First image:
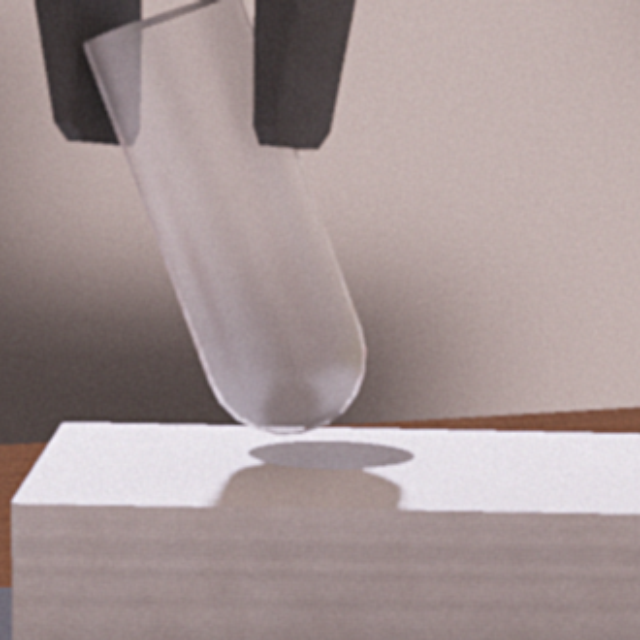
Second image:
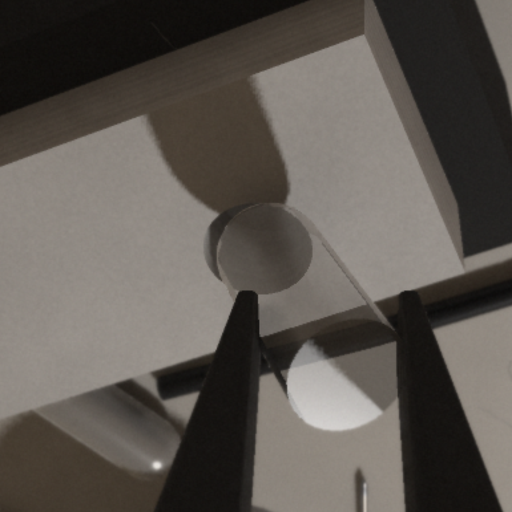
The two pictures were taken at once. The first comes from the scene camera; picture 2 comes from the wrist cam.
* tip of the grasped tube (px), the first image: [312, 428]
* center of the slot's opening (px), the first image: [331, 454]
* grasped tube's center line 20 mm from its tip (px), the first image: [239, 229]
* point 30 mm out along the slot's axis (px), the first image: [338, 143]
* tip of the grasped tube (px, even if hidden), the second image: [256, 234]
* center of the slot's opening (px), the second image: [257, 249]
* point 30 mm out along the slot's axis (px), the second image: [241, 376]
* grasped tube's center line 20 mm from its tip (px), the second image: [297, 296]
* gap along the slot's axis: 3 mm
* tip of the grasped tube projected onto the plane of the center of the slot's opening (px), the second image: [258, 223]
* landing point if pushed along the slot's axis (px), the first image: [311, 461]

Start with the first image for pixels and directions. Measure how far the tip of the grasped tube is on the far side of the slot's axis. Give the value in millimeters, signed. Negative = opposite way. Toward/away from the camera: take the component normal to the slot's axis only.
-4

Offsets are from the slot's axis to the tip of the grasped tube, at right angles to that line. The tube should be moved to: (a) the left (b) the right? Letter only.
b

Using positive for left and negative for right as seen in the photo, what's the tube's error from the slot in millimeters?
+2 mm

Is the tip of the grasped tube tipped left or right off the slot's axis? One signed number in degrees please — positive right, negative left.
+21

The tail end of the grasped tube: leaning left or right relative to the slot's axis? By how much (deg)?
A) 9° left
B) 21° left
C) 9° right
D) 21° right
B
